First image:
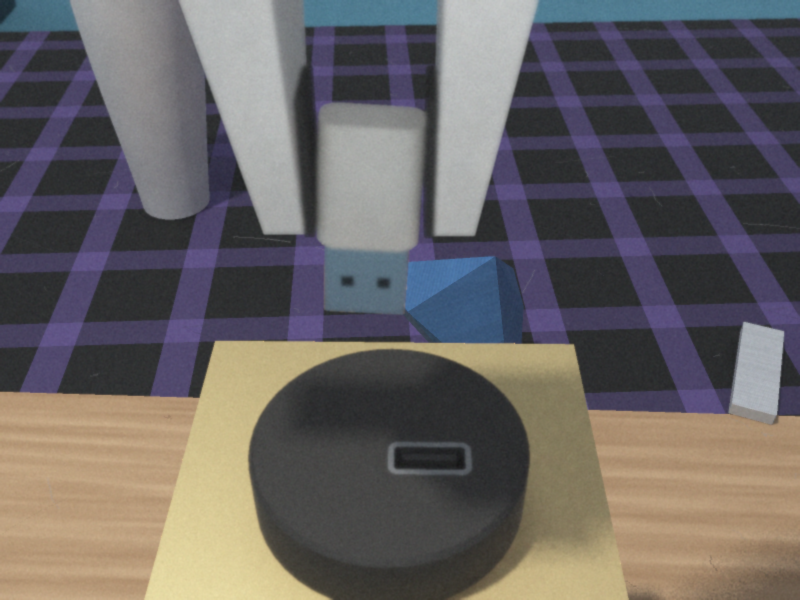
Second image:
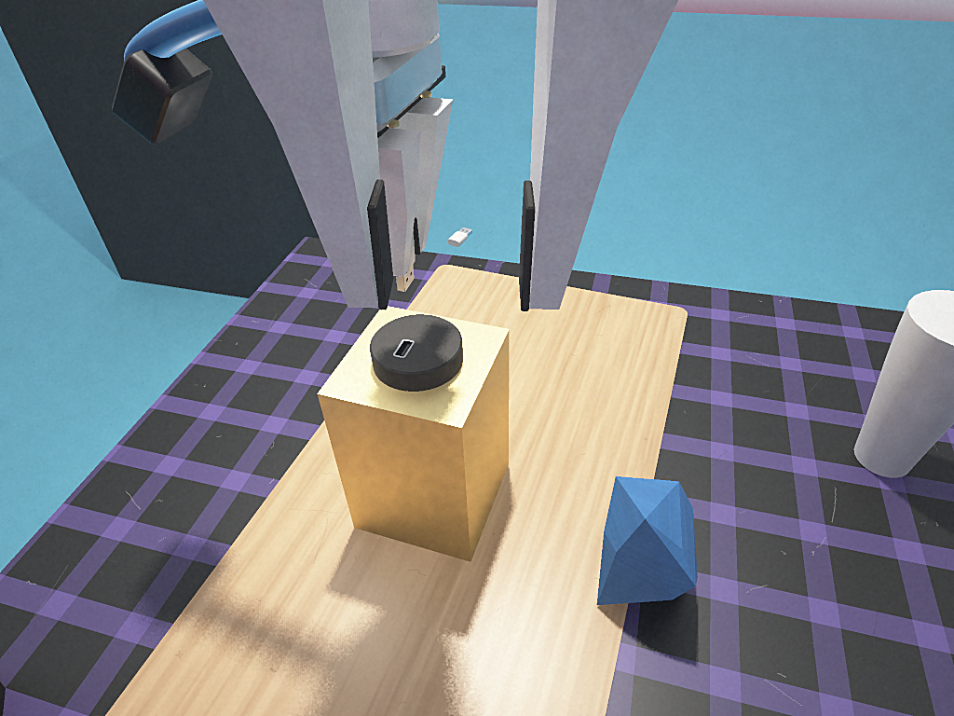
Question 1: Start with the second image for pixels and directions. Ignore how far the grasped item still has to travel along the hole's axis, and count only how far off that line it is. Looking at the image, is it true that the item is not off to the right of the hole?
No
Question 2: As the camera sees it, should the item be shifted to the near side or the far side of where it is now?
the near side
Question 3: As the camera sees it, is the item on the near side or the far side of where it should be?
the far side
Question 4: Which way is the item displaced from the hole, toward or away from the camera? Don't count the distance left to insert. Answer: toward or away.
away
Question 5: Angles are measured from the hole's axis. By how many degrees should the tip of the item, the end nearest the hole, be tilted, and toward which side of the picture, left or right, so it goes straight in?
2° to the right
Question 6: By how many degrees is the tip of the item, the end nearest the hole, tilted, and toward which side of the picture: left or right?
2° to the left
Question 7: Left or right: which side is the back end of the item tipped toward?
Right
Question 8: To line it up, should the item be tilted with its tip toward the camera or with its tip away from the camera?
Tilt it 5° with its tip toward the camera.
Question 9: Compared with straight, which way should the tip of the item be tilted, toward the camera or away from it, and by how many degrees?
Toward the camera, 5°
